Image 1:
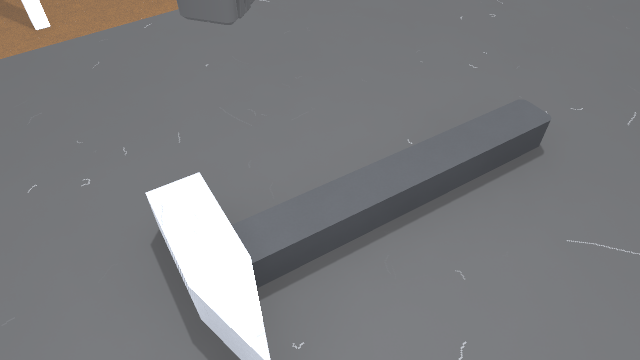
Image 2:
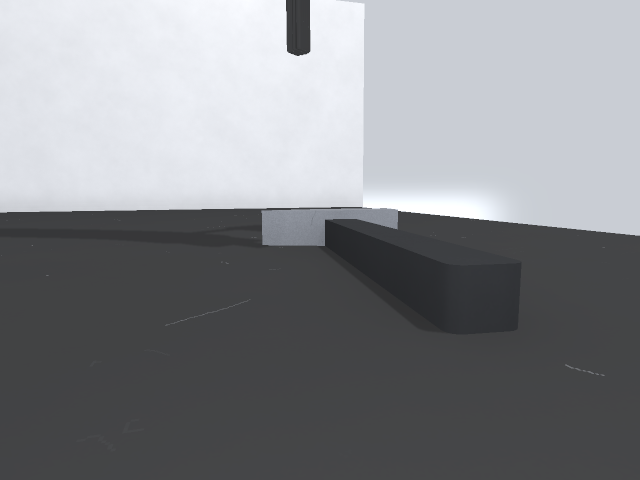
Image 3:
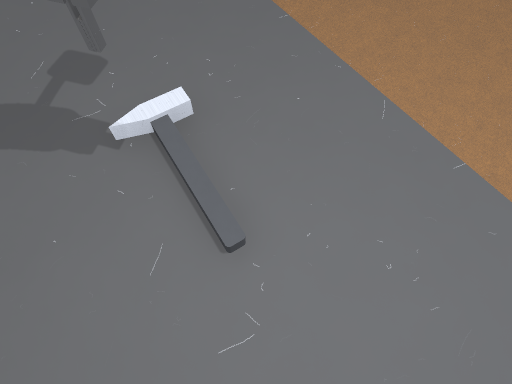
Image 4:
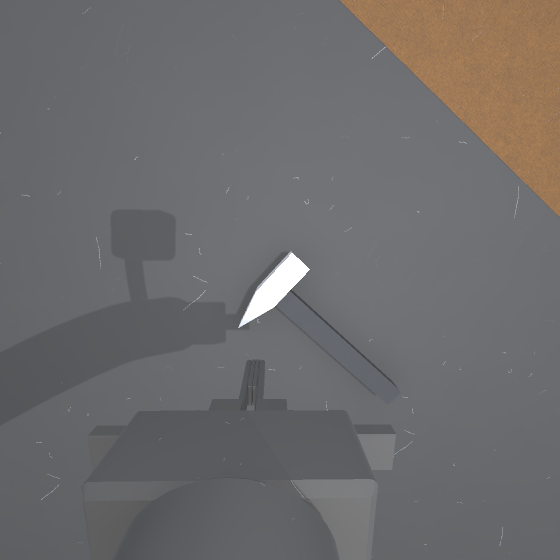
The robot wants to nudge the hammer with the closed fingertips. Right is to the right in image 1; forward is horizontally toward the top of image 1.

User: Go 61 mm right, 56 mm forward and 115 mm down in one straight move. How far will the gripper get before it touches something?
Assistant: About 126 mm
